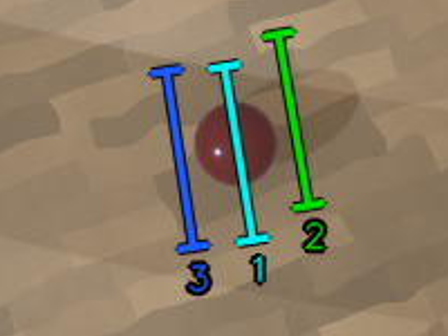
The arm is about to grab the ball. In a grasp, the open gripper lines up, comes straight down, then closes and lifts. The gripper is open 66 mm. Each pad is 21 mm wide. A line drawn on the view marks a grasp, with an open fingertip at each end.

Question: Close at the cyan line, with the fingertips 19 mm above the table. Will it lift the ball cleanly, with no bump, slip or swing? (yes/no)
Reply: yes
